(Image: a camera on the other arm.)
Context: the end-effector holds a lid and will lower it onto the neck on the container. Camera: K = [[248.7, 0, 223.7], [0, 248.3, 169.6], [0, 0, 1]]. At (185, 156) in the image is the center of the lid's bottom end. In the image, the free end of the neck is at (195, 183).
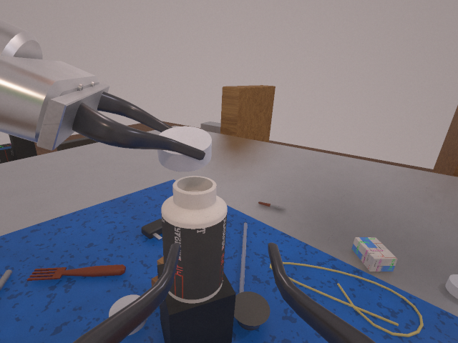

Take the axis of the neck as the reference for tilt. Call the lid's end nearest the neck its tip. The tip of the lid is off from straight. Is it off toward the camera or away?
away
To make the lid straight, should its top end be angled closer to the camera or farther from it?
It should be angled farther from the camera.
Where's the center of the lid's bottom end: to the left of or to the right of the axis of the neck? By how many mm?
7 mm left
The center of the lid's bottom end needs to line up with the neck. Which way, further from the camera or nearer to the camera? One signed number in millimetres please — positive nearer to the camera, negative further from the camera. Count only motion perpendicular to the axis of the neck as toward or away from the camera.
-1
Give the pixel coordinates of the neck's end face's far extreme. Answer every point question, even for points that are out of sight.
(194, 175)
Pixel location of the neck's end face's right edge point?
(215, 183)
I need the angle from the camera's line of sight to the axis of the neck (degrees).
65
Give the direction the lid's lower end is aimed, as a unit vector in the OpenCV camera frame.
[-0.05, 0.79, 0.61]
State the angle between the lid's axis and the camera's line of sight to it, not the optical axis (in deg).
55
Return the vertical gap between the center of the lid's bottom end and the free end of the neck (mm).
23
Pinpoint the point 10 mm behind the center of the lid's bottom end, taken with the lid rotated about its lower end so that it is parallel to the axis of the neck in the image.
(185, 142)
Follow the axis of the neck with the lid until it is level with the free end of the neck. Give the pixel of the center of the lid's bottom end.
(185, 184)
